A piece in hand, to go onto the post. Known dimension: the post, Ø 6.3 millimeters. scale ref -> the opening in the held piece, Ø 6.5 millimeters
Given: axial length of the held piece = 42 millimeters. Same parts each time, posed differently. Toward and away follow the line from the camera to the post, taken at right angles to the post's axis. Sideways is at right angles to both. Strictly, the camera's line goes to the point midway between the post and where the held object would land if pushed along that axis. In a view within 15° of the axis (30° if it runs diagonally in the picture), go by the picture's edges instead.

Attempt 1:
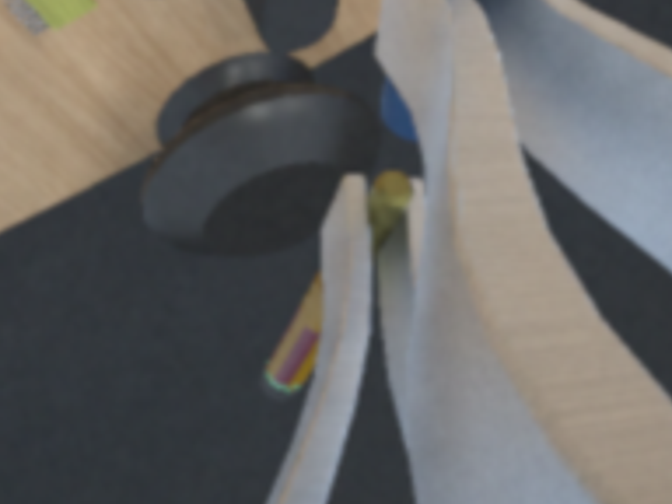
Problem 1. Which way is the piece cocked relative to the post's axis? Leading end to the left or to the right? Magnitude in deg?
Right, 10°
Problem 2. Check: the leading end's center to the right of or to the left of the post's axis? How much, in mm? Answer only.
Left, 2.3 mm
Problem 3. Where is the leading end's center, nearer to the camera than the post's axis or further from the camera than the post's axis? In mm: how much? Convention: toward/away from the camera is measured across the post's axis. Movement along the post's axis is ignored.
Further, 3.2 mm
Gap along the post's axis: 14.9 mm

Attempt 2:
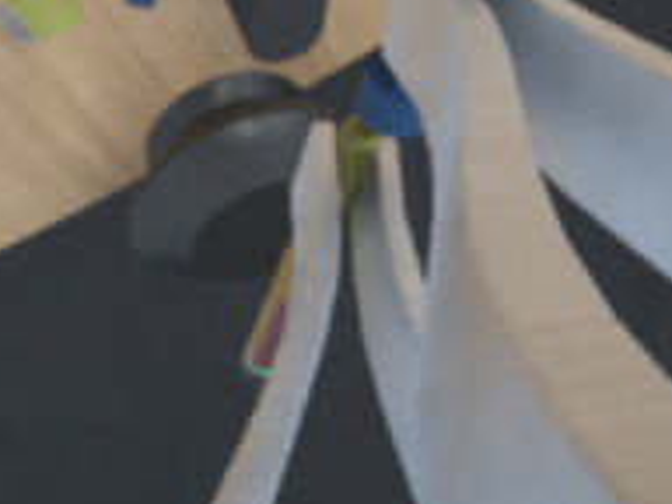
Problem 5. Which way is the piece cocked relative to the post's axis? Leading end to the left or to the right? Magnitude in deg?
0°
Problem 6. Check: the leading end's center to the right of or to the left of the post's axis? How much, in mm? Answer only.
Right, 2.5 mm
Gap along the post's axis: 5.4 mm

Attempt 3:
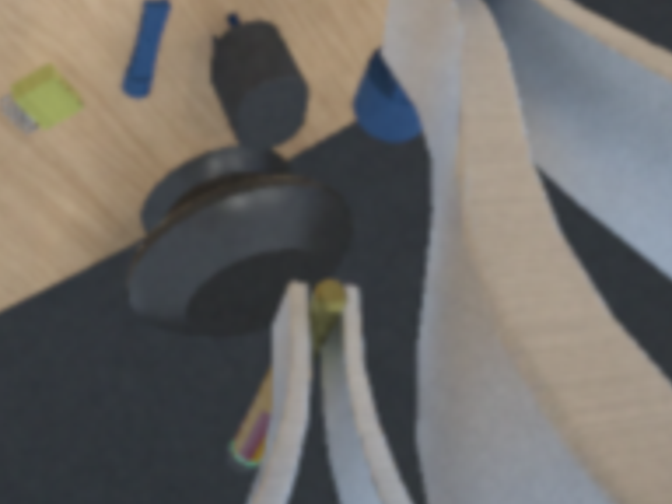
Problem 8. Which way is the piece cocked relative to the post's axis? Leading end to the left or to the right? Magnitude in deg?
Left, 1°
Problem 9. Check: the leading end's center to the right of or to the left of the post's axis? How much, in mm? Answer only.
Left, 4.2 mm
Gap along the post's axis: 53.2 mm
